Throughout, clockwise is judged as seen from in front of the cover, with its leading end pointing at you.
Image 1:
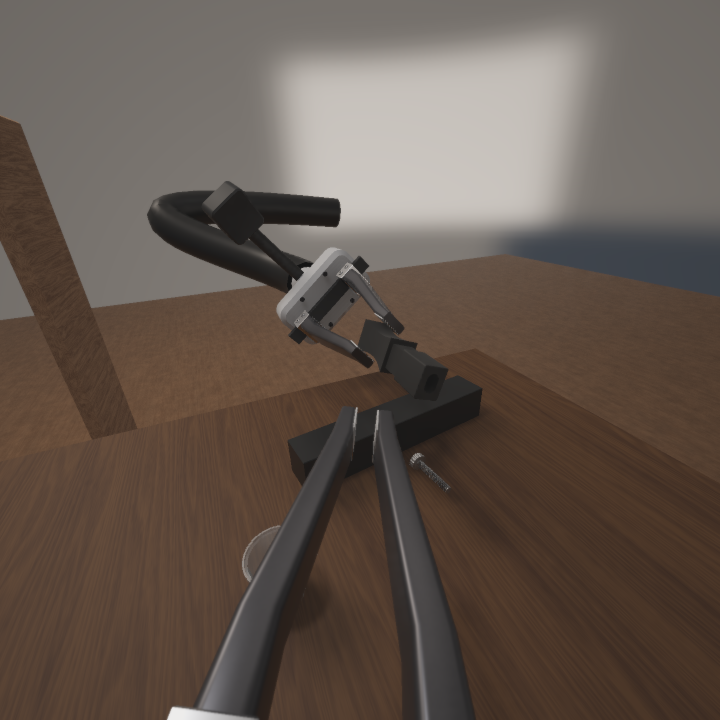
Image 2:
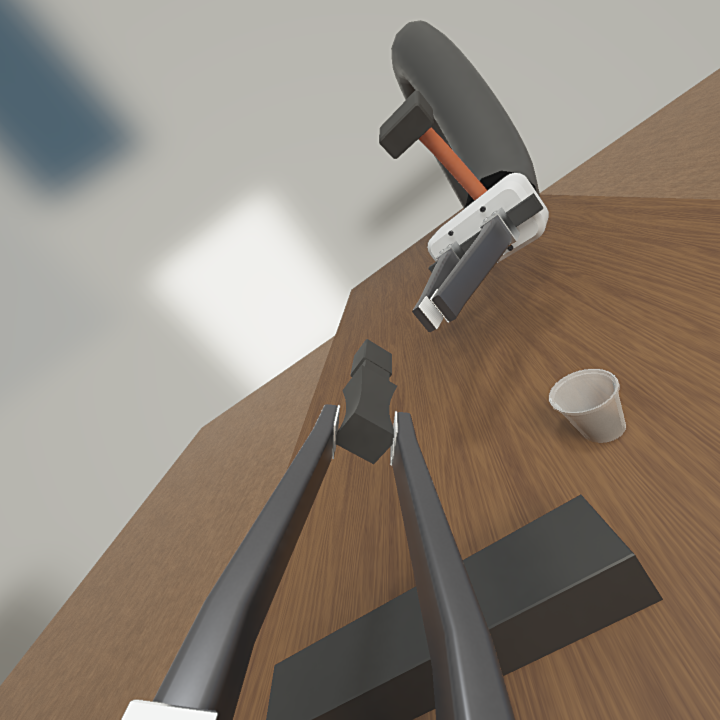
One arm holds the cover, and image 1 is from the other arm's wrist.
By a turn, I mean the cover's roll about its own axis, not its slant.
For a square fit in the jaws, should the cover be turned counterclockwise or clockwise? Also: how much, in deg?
Clockwise, 28°
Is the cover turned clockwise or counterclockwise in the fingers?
Counterclockwise
